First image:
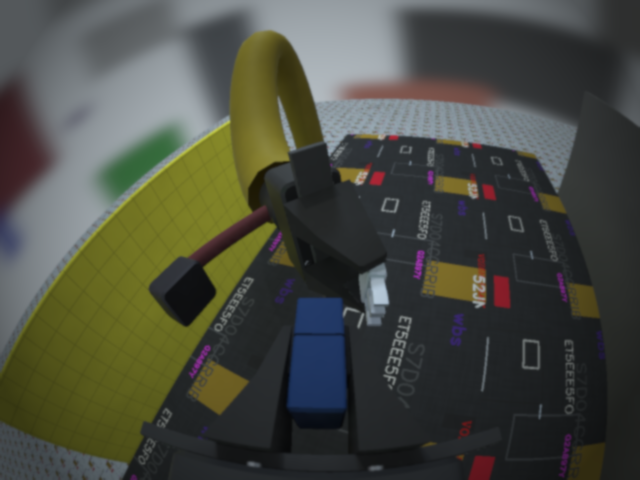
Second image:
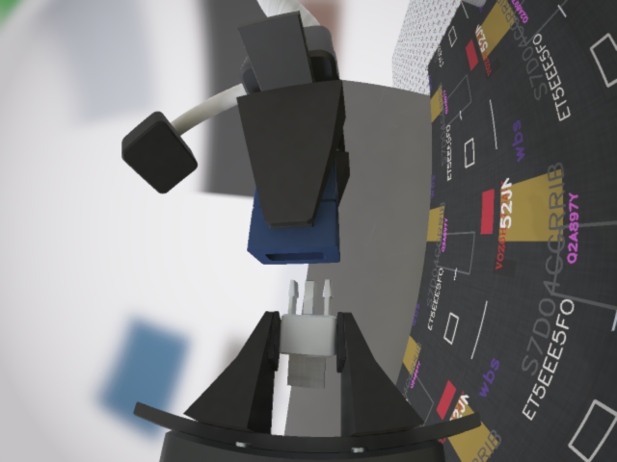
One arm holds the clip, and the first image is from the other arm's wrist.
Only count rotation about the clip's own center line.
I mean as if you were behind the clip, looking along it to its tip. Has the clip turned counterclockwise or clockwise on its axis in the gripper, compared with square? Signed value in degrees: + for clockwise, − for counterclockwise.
-12
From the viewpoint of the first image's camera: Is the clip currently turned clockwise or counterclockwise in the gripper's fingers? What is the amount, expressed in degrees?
12° clockwise
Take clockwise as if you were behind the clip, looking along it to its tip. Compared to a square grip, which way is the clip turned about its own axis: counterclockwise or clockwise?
Counterclockwise
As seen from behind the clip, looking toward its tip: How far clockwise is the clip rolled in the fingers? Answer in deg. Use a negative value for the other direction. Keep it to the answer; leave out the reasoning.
-12
